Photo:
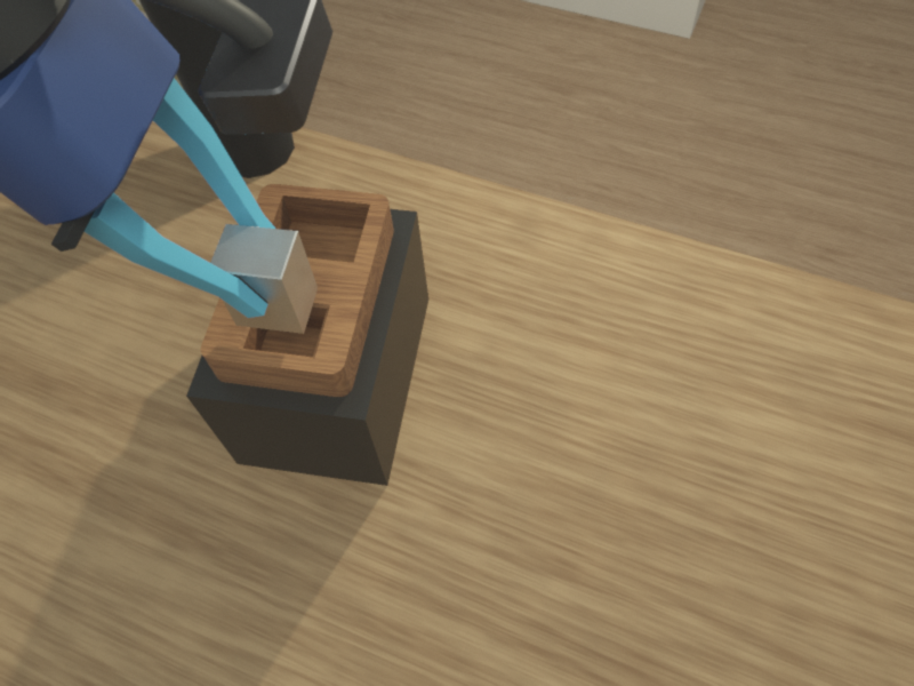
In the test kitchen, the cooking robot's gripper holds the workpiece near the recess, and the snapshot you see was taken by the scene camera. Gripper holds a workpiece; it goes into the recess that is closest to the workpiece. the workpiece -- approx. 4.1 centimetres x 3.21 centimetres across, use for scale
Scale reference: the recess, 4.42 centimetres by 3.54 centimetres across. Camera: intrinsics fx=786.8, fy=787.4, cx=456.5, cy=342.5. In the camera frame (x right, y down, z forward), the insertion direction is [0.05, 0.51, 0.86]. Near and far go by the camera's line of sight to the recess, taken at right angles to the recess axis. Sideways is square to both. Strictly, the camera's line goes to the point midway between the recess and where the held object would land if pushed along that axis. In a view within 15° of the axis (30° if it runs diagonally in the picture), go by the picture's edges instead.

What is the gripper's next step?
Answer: It's lined up and straight, so slide it straight in.
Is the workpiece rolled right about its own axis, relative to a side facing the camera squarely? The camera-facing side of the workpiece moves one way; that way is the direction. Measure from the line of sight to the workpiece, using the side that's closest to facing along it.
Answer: no
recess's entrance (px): (284, 326)
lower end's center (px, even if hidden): (277, 307)
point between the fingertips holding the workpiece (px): (268, 279)
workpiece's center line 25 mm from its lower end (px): (267, 282)
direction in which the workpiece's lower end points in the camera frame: [0.05, 0.51, 0.86]
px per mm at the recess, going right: 1.7
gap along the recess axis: 22.3 mm
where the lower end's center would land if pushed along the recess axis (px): (286, 327)
